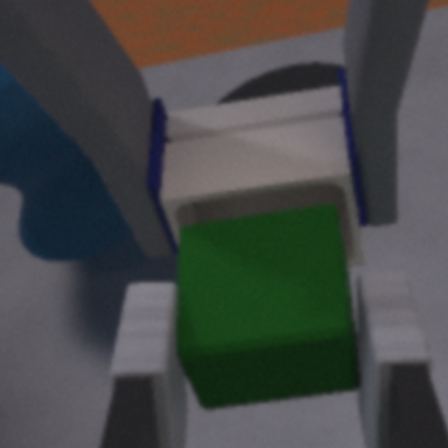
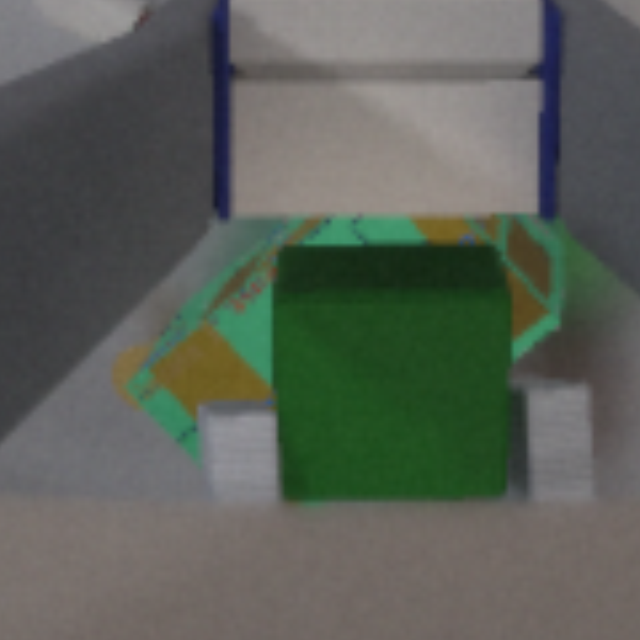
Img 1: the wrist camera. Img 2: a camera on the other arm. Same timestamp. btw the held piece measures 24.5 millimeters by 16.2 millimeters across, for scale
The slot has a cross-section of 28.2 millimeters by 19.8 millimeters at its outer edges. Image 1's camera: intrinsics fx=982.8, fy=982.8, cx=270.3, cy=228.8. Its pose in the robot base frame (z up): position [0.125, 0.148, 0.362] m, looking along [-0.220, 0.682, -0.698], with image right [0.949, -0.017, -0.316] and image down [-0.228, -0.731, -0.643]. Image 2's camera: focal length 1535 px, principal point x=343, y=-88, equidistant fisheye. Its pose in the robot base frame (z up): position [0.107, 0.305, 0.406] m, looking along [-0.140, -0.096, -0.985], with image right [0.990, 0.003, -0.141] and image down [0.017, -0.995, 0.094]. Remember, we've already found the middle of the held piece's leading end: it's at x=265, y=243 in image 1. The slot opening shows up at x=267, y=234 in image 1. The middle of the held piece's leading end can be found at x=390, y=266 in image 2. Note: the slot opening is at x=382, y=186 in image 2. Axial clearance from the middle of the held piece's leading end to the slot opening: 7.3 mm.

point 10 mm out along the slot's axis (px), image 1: x=268, y=279
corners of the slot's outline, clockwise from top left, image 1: x=170, y=205, x=342, y=180, x=357, y=261, x=199, y=282
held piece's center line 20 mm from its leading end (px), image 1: x=270, y=348
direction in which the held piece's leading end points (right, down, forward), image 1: [-0.04, -0.75, 0.66]
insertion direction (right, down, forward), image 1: [-0.02, -0.73, 0.69]
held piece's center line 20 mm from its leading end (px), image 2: x=390, y=434
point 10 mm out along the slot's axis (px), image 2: x=382, y=273
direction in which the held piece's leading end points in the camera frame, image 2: [-0.01, -0.99, -0.13]
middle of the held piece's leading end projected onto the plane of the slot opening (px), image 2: x=390, y=200
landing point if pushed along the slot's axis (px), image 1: x=265, y=210
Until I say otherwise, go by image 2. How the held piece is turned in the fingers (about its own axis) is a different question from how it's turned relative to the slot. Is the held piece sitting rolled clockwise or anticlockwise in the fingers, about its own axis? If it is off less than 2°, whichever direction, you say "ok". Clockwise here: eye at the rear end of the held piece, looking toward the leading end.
anticlockwise
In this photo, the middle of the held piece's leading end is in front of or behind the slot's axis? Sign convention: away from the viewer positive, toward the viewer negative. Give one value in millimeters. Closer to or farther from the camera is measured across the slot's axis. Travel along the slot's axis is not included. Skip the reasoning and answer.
-6
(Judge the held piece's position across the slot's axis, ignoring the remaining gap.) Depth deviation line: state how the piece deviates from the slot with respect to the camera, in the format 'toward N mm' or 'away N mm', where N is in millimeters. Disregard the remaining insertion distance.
toward 6 mm
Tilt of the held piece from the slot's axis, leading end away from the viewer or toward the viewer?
toward
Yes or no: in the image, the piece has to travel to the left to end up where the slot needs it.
Yes
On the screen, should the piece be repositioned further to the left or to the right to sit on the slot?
It should be repositioned further to the left.
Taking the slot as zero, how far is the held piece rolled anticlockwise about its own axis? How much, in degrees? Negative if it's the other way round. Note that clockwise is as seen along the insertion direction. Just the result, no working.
0
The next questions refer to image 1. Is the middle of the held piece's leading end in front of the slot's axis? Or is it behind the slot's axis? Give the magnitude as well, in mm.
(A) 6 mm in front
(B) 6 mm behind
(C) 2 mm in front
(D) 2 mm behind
A
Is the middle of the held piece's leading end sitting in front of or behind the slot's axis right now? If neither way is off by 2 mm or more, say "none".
in front
